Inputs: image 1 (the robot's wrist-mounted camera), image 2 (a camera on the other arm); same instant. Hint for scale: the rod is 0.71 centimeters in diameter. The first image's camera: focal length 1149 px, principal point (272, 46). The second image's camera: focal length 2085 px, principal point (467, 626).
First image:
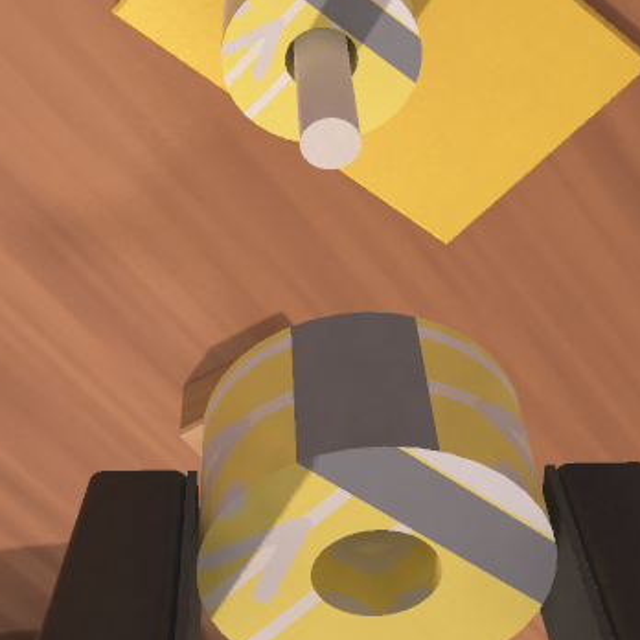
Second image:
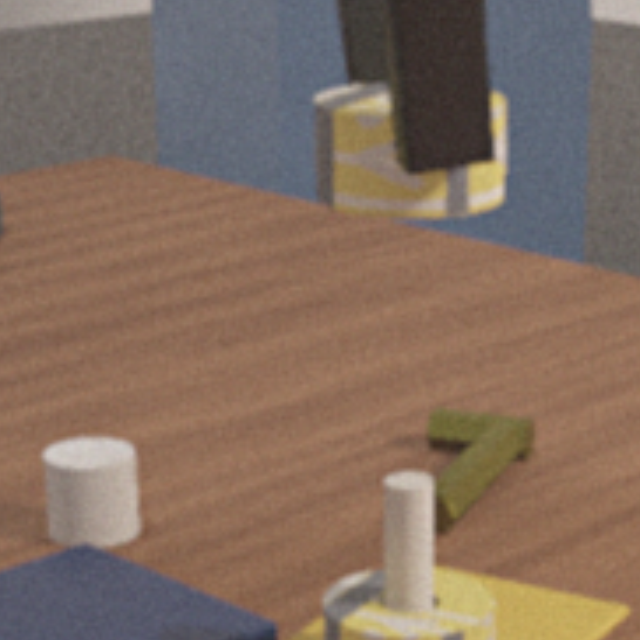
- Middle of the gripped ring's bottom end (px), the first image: (360, 430)
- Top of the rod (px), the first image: (330, 143)
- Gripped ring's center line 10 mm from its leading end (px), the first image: (372, 532)
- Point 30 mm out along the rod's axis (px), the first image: (350, 324)
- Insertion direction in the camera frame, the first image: [-0.02, -0.48, 0.87]
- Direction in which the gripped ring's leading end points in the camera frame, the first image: [-0.02, -0.48, 0.88]
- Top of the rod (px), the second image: (409, 480)
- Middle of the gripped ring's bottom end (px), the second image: (409, 197)
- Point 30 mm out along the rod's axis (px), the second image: (409, 284)
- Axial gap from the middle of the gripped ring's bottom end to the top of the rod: 42.6 mm
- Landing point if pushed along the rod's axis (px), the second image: (409, 481)
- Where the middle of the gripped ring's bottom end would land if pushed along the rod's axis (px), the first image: (330, 143)
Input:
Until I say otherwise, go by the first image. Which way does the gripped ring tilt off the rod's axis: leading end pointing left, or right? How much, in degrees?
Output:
0°
